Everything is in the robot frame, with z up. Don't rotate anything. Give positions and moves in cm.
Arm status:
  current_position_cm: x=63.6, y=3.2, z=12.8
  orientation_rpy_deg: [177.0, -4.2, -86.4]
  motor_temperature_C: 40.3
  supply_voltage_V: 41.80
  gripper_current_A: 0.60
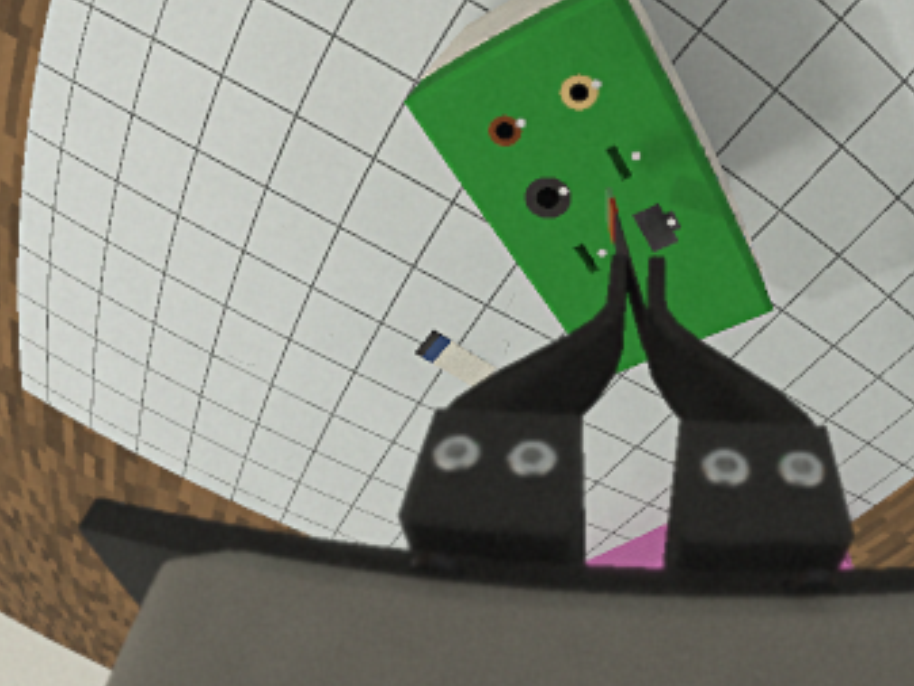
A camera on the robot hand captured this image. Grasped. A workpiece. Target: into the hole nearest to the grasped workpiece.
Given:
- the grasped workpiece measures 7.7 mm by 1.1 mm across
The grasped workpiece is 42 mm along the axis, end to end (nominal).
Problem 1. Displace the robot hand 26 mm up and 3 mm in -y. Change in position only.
x=0.0, y=-0.3, z=2.6
